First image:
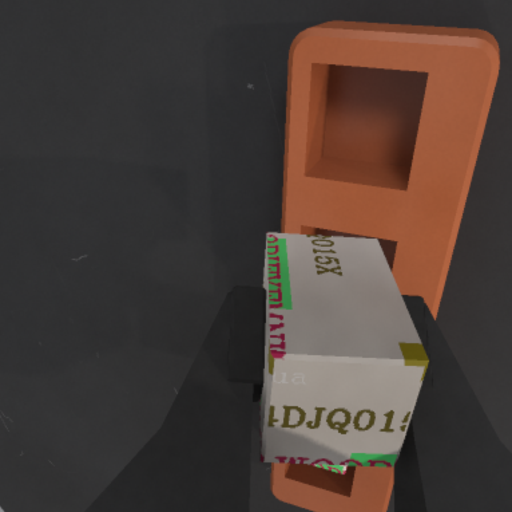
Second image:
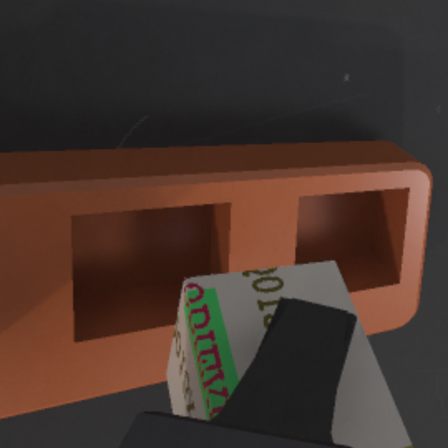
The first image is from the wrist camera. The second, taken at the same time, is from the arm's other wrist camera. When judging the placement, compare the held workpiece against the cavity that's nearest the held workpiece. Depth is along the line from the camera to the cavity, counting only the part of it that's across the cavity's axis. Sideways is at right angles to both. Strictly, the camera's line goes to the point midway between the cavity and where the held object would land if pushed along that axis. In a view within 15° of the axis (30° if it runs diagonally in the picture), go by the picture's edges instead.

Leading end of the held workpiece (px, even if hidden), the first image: x=315, y=282
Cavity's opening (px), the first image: x=342, y=276
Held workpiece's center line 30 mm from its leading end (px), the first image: x=333, y=384
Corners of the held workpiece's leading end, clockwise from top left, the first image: x=269, y=233, x=373, y=240, x=355, y=325, x=262, y=321
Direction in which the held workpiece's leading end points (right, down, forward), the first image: [-0.01, -0.58, 0.81]
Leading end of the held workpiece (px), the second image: x=251, y=313
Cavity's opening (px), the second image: x=155, y=269
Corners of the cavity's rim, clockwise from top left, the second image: x=70, y=215, x=231, y=202, x=227, y=315, x=74, y=342
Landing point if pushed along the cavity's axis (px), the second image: x=220, y=253
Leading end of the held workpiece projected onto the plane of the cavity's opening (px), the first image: x=341, y=237
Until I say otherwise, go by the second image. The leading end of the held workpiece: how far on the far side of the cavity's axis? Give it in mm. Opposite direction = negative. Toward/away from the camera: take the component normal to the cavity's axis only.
1.7
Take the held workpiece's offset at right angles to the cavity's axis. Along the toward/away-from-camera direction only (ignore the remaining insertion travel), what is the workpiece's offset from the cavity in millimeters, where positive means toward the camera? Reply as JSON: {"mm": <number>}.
{"mm": -1.7}
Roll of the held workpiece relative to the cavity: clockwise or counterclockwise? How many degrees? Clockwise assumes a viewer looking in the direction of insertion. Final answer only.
Clockwise, 3 degrees
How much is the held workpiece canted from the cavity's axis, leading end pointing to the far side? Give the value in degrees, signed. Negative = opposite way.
-20
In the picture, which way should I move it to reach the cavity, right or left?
left
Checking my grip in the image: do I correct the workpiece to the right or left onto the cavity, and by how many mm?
Left, 9.6 mm
